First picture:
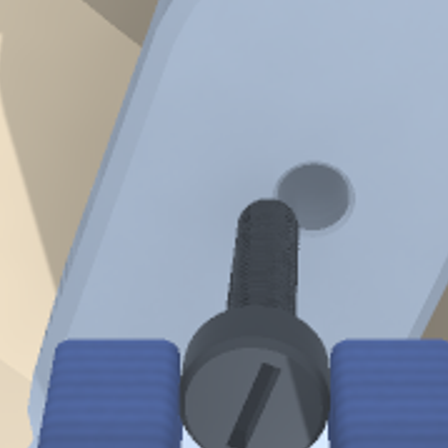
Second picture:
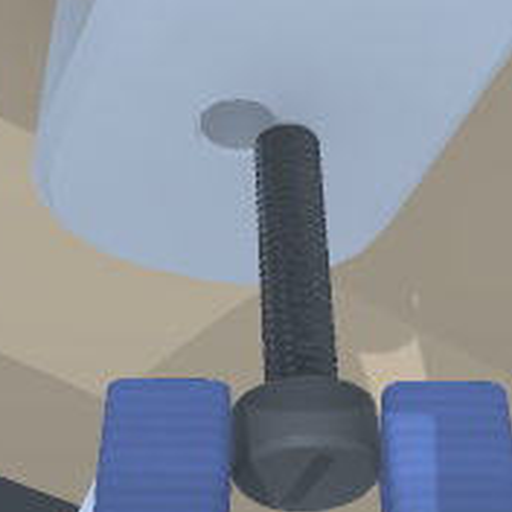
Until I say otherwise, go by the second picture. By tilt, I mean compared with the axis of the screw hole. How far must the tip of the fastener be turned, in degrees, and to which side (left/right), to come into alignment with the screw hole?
2 degrees, right
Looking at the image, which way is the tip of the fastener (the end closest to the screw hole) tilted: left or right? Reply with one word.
left
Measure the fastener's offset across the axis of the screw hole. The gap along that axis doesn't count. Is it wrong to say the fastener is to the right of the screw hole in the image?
No
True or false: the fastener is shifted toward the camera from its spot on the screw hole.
True
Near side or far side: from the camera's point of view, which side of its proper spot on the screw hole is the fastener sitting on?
Near side
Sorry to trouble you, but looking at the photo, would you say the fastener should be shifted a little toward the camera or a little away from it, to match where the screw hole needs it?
away
